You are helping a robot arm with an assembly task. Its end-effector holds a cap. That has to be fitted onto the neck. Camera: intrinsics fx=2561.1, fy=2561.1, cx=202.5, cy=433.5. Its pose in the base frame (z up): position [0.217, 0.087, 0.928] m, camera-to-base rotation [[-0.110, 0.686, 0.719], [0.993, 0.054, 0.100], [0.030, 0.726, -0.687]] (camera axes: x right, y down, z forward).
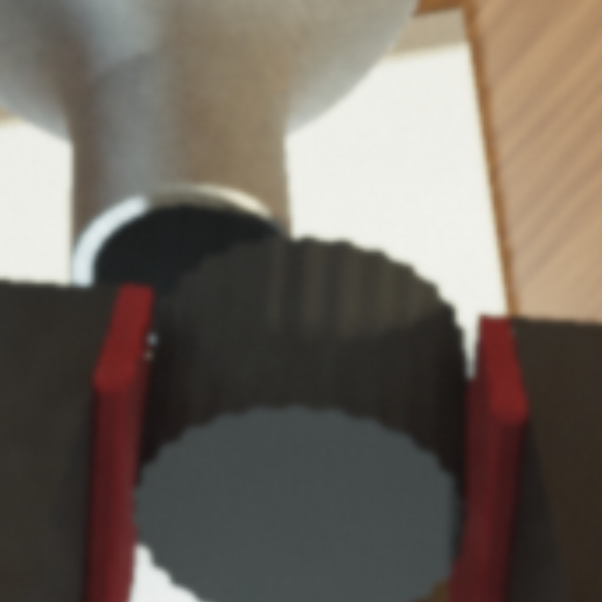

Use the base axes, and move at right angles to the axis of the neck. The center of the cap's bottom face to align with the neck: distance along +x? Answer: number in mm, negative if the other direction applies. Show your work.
Move right ≈ -8.1 mm, along [-0.17, 0.99, 0.00]
Move to the far side ≈ -3.1 mm, along [0.99, 0.17, 0.00]
x: -8.1 × -0.17 + -3.1 × 0.99 = -1.7 mm
So: -1.7
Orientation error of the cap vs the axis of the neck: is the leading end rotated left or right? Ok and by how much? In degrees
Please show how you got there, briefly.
Leading end at (310, 351)
10 mm back along its center line: (302, 462)
If it were straight, that would be at (319, 462)
The difference has a component of 16.6 px left
At about 15.73 px/mm, that's 16.6 / 15.73 = 1.1 mm
Its tail end leans asin(1.1 / 10) = 6° that way, so its leading end points right
So: Right, 6 degrees
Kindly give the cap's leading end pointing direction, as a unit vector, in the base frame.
[-0.01, 0.10, -0.99]
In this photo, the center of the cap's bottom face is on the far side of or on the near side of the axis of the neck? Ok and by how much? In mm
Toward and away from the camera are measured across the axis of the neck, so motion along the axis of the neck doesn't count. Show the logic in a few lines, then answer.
Leading end at (310, 351), neck at (183, 274)
Gap along the axis ≈ 5.0 mm
Pushed straight on, it lands at (305, 300)
Its miss has a component of 33.3 px to the far side
Scale that way ≈ 10.83 px/mm
Offset = 33.3 / 10.83 = 3.1 mm
So: Far side, 3.1 mm
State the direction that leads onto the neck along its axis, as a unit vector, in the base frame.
[0.00, 0.00, -1.00]
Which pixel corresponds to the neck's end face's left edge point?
(68, 281)
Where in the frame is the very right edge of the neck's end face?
(297, 267)
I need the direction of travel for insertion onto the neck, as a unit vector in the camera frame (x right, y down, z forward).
[-0.03, -0.73, 0.69]
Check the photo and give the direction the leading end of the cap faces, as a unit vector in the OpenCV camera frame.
[0.08, -0.73, 0.68]
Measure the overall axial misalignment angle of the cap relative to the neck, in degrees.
6 degrees
